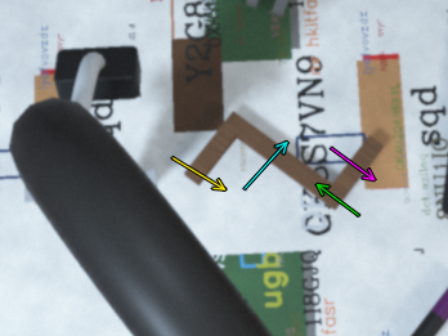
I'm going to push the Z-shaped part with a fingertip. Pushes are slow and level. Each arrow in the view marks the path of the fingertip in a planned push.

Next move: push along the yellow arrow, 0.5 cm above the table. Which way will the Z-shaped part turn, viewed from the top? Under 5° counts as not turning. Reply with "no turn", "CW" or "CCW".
CCW
